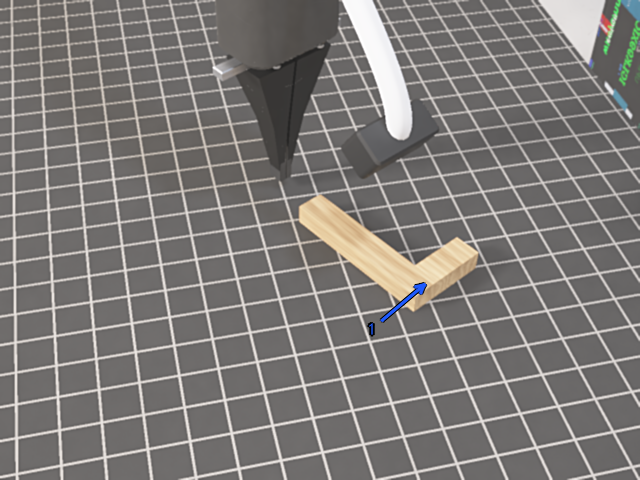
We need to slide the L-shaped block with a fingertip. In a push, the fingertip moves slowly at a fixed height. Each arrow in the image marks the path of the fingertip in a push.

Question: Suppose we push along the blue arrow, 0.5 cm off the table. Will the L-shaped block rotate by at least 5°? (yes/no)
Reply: yes
